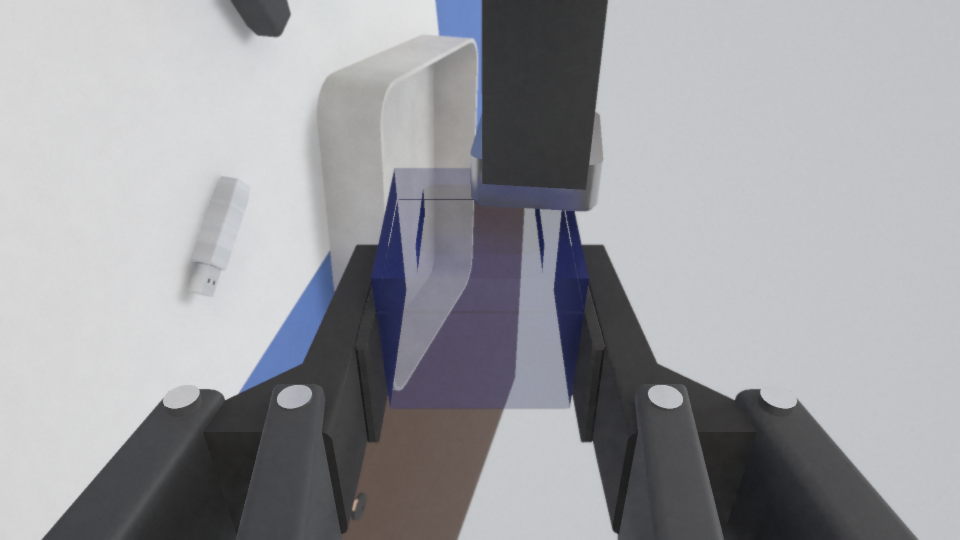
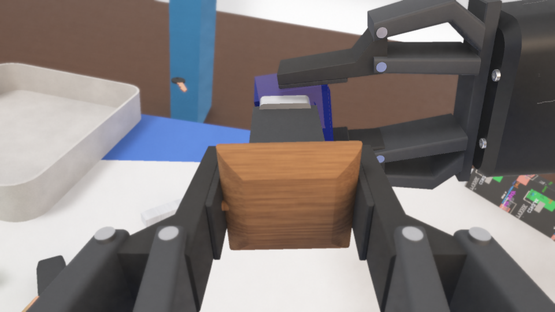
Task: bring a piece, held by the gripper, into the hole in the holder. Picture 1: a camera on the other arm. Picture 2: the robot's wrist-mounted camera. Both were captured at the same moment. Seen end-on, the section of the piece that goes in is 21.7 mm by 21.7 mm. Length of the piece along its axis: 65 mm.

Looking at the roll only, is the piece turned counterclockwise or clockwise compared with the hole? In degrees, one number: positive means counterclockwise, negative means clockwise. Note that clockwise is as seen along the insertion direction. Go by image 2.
-7
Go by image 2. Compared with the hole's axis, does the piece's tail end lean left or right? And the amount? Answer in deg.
Left, 2°
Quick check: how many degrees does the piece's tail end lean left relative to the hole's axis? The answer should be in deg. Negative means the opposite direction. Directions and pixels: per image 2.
2
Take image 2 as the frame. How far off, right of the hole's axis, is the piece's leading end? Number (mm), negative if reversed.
-4
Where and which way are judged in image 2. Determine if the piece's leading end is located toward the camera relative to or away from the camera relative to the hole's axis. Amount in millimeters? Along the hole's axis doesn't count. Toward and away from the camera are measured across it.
Toward, 10 mm
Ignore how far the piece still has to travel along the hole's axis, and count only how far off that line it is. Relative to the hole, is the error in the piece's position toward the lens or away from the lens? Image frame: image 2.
Toward the lens
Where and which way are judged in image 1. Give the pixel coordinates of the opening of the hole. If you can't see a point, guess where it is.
[479, 216]
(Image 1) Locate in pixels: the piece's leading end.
[535, 179]
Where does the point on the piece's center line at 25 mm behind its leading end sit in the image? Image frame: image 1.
[543, 40]
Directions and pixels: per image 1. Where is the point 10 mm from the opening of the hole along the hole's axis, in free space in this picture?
[479, 168]
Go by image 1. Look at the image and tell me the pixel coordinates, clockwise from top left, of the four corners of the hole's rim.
[423, 184], [536, 184], [545, 254], [414, 254]
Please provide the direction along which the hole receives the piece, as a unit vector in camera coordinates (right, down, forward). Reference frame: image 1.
[0.00, 0.77, 0.63]
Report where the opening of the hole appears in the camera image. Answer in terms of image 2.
[296, 129]
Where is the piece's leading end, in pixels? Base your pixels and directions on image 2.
[284, 116]
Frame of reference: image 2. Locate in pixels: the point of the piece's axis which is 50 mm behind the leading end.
[288, 183]
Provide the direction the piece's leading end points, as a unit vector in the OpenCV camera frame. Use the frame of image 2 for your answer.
[-0.01, -0.54, 0.84]
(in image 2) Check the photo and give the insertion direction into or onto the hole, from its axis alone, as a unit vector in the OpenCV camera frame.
[-0.04, -0.53, 0.84]
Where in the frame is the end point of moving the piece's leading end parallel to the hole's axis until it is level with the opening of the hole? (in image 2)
[284, 112]
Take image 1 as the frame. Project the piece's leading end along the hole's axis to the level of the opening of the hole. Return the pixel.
[534, 202]
